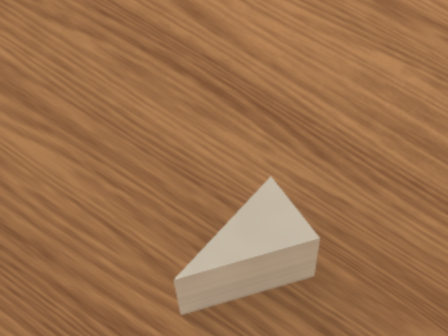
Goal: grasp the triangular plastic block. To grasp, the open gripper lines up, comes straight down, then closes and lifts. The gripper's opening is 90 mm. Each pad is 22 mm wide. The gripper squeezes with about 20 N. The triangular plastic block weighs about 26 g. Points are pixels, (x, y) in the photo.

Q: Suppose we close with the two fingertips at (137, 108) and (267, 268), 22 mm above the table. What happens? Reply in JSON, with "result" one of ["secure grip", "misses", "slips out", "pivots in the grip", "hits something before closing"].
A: {"result": "hits something before closing"}
